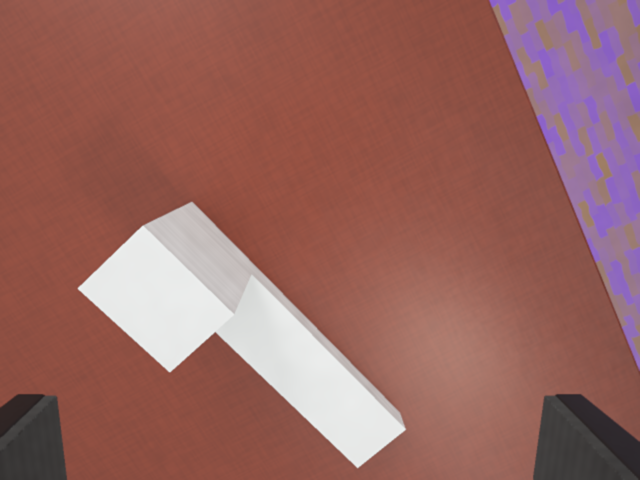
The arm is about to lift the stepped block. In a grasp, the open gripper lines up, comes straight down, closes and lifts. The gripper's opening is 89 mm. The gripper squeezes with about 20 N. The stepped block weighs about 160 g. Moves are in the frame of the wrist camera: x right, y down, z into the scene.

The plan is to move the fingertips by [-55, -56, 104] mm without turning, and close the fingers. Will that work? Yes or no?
No

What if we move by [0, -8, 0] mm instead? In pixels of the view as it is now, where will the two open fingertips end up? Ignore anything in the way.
[63, 397] and [537, 397]

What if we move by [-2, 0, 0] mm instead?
[52, 438] and [526, 437]

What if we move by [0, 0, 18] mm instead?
[111, 401] and [497, 401]
